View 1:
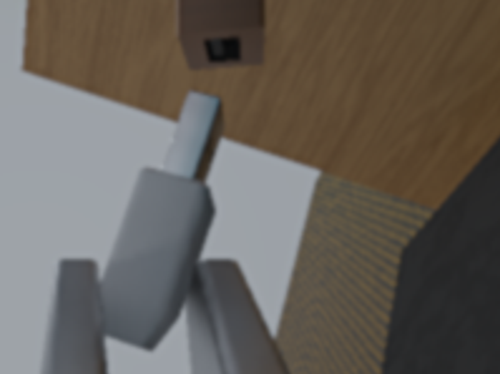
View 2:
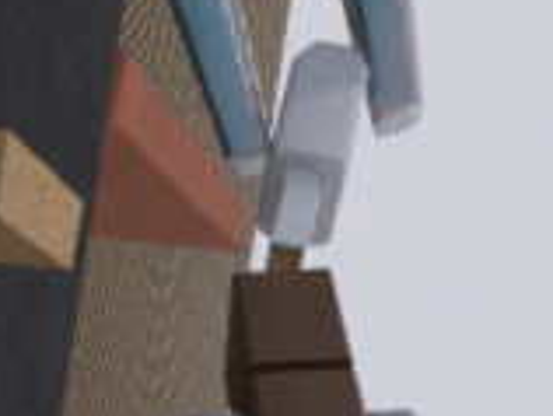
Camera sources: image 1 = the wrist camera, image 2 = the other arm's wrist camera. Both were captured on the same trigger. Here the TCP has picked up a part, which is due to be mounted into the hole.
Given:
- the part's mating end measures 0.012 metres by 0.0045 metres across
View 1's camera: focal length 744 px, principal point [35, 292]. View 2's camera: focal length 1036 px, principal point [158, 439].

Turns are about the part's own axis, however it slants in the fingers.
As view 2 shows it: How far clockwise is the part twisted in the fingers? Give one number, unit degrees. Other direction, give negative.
+18
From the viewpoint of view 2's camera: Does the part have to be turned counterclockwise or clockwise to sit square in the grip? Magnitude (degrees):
Counterclockwise, 18 degrees
